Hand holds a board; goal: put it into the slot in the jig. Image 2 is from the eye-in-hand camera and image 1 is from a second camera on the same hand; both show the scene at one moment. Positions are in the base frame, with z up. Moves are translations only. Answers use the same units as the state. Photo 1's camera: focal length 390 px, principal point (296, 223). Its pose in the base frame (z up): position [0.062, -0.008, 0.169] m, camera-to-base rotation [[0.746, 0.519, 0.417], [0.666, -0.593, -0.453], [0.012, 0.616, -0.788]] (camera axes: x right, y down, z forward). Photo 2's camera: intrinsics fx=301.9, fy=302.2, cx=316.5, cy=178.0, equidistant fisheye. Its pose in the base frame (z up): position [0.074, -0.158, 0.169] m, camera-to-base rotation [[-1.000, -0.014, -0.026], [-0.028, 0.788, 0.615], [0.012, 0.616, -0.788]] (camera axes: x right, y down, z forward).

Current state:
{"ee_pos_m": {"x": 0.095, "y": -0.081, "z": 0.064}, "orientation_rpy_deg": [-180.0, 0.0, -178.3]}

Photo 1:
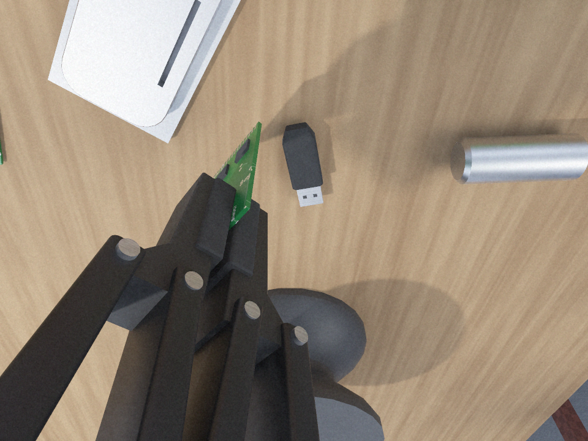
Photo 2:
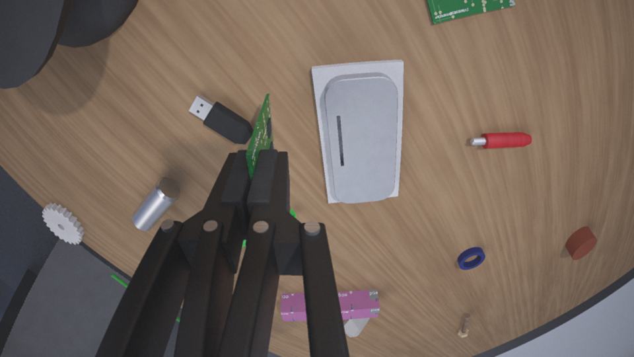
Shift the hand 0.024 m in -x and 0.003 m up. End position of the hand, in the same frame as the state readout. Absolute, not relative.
{"x": 0.071, "y": -0.081, "z": 0.067}
